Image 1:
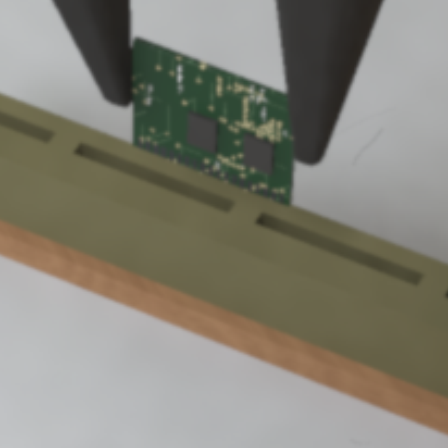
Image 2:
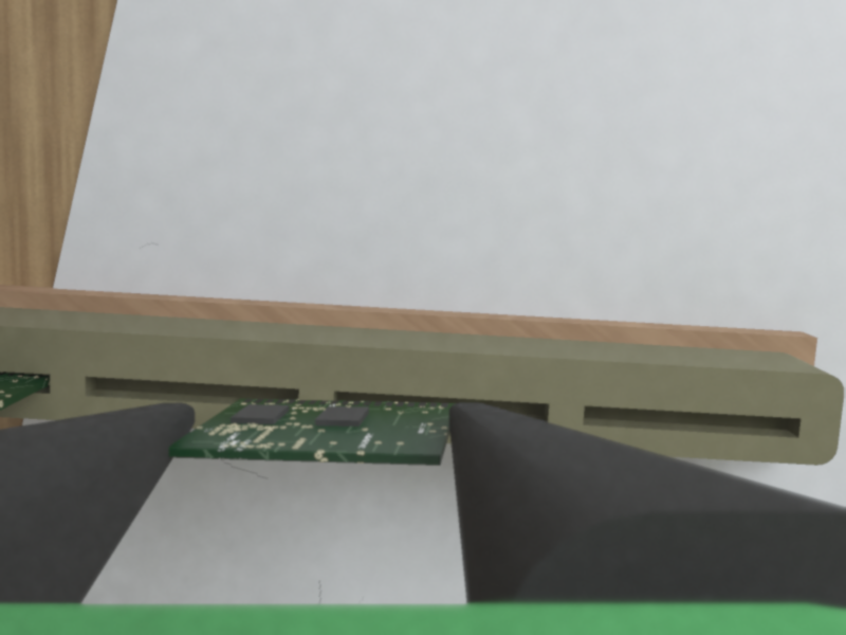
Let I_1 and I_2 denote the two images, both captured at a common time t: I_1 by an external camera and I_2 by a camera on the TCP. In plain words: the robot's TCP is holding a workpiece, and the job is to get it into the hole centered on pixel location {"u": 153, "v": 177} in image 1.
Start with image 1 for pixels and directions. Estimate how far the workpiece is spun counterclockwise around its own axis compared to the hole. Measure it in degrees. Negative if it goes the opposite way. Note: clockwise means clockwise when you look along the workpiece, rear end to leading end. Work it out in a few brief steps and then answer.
Across its leading end, its midline runs from (135, 144) to (290, 204)
Matched to the hole, that would run from (137, 141) to (287, 208)
So it's rolled about 3° counterclockwise
So: 3
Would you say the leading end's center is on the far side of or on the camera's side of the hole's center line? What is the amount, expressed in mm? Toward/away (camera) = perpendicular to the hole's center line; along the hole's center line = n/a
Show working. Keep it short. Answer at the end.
Image 1: leading end at (212, 174), hole at (153, 177)
Image 2: leading end at (347, 404), hole at (440, 407)
Let g be the gap along the axis, d the offset away from image 1's camera, and s the offset to the right in image 1
s ≈ 13.5 mm
In image 1 it looks -0.4 mm out along the axis: 0.69 g + 0.73 d - 0.01 s = -0.4
In image 2 it looks -0.9 mm out along the axis: 0.24 g + 0.86 d + 0.45 s = -0.9
Solving: g = 11.6 mm, d = -11.4 mm
So: Camera's side, 11.4 mm
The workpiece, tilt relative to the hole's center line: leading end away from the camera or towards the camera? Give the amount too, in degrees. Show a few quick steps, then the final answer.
Leading end at (212, 174)
30 mm back along its center line: (214, 88)
If it were straight, that would be at (206, 81)
The difference has a component of 6.9 px towards the camera
At about 3.17 px/mm, that's 6.9 / 3.17 = 2.2 mm
Its rear end leans asin(2.2 / 30) = 4° that way, so its leading end points away from the camera
So: Away, 4 deg
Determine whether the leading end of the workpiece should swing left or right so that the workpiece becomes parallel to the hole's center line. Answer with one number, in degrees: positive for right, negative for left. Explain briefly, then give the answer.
Leading end at (212, 174)
30 mm back along its center line: (214, 88)
If it were straight, that would be at (206, 81)
The difference has a component of 7.4 px right
At about 4.51 px/mm, that's 7.4 / 4.51 = 1.6 mm
Its rear end leans asin(1.6 / 30) = 3° that way, so its leading end points left
So: 3
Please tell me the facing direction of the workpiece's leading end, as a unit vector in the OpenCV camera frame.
[-0.06, 0.63, 0.77]
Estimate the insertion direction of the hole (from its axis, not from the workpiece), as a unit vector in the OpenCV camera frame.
[0.00, 0.69, 0.73]
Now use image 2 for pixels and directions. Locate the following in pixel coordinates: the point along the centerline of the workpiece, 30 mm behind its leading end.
(311, 445)
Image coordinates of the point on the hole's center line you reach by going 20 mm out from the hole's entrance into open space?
(441, 434)
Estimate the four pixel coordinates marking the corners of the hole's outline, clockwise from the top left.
(333, 390), (549, 403), (547, 423), (333, 410)
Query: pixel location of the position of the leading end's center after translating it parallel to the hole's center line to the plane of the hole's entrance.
(352, 390)
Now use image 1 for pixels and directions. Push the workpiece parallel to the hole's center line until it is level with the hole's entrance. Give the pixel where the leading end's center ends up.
(214, 208)
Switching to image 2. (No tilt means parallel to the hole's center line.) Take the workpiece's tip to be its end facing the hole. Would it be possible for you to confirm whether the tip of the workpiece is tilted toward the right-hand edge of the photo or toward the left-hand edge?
It is tilted toward the right-hand edge.
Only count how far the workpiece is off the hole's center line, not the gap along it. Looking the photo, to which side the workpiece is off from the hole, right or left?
Left
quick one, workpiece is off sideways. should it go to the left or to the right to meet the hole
to the right
